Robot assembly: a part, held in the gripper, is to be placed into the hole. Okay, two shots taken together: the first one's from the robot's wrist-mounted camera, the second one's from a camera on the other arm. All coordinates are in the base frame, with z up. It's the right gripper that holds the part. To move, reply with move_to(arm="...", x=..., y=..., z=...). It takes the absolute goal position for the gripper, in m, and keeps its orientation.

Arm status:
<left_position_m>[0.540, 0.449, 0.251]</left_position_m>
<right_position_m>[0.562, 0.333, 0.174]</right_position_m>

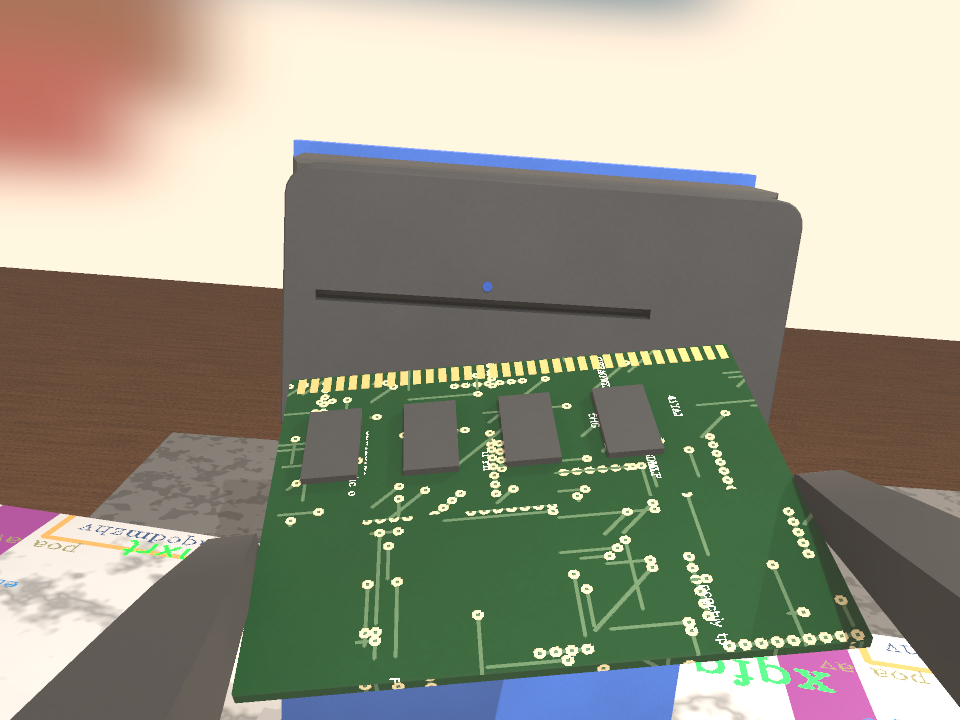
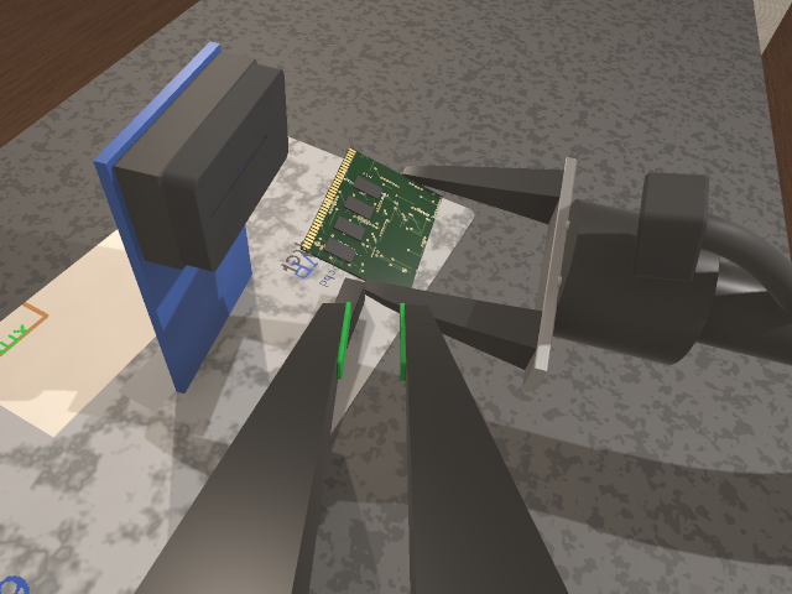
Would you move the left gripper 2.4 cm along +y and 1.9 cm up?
move_to(arm="left", x=0.540, y=0.473, z=0.270)
